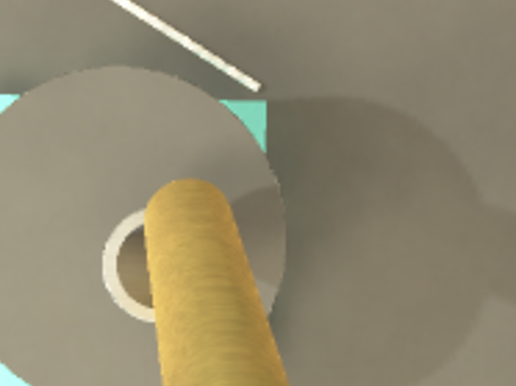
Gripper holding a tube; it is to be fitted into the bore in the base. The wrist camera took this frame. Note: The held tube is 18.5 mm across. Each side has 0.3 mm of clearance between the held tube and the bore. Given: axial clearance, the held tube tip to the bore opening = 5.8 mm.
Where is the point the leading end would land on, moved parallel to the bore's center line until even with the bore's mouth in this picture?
x=184, y=223
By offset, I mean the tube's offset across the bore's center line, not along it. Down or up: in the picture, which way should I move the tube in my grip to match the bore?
down
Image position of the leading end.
x=187, y=221
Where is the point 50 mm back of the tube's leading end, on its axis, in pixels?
x=214, y=342
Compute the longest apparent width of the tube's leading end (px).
89 px
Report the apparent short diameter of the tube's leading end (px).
81 px
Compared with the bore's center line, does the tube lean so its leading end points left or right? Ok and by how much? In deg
0°
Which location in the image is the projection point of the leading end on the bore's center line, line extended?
x=161, y=264
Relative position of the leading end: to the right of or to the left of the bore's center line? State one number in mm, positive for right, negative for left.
5.3
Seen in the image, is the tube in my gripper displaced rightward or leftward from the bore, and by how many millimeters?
Rightward, 5.3 mm
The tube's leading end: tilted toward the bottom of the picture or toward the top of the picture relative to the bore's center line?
Up
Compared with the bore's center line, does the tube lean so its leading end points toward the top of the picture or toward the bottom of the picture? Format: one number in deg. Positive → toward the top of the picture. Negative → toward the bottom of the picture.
28
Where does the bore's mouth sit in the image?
x=160, y=264
